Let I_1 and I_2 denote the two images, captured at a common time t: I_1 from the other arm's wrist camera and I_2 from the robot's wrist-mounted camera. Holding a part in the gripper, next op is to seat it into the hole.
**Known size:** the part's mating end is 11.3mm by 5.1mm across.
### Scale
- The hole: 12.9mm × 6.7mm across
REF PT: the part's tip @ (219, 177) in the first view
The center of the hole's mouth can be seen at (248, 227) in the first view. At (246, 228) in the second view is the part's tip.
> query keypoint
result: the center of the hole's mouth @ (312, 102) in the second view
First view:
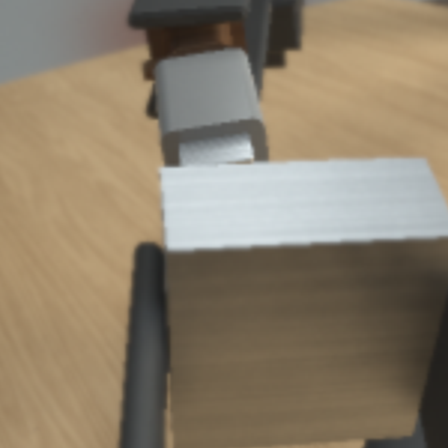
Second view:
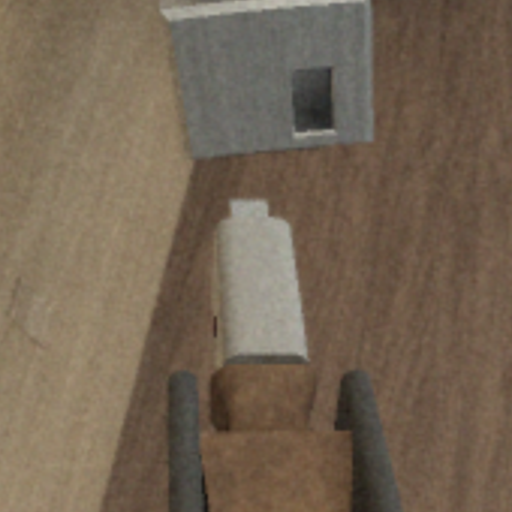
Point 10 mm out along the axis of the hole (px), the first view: (239, 180)
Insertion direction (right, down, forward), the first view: [0.07, 0.68, -0.73]
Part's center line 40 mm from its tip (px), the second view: (267, 454)
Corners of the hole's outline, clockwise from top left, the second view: (290, 73), (331, 69), (333, 131), (295, 134)
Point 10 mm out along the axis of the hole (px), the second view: (320, 137)
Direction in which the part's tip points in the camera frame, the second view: [0.00, -0.81, 0.59]
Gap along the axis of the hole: 29 mm
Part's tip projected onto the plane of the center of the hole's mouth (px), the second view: (234, 113)
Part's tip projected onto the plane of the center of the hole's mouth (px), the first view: (241, 307)

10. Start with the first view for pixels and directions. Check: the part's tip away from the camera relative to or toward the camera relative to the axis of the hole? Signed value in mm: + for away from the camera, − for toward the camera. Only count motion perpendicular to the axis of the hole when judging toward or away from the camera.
13

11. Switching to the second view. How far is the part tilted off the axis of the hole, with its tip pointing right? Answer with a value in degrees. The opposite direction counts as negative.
0.0
